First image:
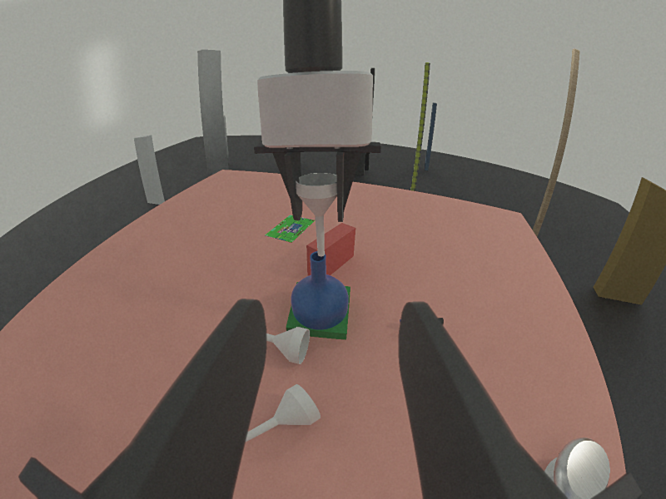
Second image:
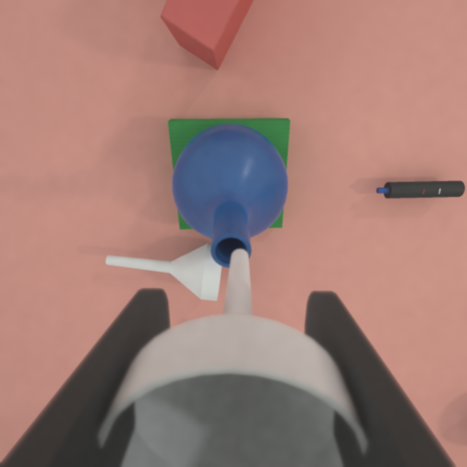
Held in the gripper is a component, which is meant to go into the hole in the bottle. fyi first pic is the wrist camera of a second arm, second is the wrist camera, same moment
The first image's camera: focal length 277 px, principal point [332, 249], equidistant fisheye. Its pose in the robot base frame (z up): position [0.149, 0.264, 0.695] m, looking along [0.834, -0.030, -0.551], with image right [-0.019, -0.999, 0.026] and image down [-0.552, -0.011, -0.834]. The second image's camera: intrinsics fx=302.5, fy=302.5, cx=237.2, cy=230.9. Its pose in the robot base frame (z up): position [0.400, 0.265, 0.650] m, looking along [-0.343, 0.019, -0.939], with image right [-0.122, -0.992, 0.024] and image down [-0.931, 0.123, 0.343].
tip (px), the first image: [321, 254]
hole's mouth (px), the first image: [318, 256]
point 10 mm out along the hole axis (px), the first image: [317, 248]
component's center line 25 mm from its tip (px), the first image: [320, 230]
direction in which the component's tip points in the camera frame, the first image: [0.02, 0.85, 0.53]
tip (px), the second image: [239, 256]
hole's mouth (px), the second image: [231, 251]
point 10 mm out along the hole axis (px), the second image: [231, 267]
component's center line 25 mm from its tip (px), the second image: [238, 293]
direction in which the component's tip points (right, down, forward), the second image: [0.02, -0.32, 0.95]
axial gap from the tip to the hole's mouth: 3.2 mm
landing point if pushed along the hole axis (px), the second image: [239, 251]
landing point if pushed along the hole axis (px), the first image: [321, 257]
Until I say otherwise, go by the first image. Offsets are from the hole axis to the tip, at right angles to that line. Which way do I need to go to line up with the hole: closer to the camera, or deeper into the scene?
Deeper into the scene.
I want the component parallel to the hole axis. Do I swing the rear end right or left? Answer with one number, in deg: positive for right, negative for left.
1
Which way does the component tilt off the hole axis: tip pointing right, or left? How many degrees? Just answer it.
1° right
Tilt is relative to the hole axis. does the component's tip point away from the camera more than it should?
no
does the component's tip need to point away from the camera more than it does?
yes
